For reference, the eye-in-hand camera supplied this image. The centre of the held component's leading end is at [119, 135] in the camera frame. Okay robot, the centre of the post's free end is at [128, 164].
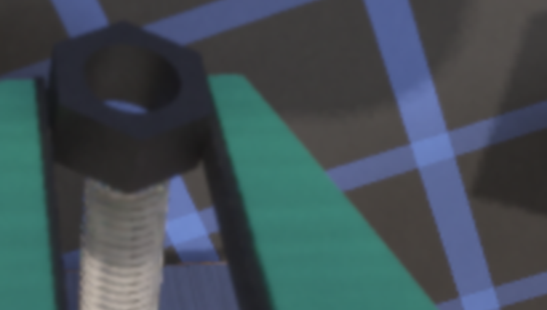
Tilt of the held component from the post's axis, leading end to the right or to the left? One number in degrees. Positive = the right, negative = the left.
-6.3
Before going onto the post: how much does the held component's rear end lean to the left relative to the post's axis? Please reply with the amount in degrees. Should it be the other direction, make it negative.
-6.3
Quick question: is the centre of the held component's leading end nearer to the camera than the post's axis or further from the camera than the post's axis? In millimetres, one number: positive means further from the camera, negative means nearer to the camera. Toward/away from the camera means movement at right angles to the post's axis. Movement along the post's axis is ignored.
-3
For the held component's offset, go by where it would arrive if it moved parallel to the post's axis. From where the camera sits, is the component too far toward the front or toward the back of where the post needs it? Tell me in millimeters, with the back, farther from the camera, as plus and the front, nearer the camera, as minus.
-3 mm
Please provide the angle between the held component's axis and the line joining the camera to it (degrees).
46.6 degrees
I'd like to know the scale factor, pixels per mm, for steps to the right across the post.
11.0
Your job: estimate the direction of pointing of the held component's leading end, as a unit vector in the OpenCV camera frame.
[-0.10, 0.79, 0.61]
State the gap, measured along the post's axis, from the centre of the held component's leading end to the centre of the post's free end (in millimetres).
7 mm
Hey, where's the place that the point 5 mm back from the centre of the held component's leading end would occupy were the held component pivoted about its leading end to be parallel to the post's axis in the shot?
[122, 92]
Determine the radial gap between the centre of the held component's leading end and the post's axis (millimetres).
4 mm
